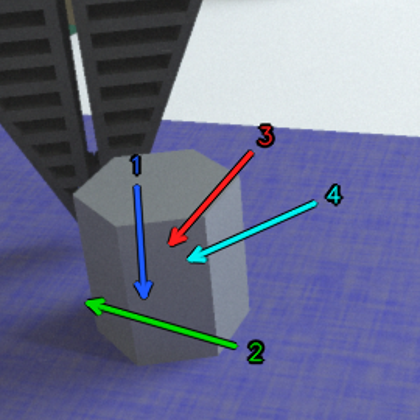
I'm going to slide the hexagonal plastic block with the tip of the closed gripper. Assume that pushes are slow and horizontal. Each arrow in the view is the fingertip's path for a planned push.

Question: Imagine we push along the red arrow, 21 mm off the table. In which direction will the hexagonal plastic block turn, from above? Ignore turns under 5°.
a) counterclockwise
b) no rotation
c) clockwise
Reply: b
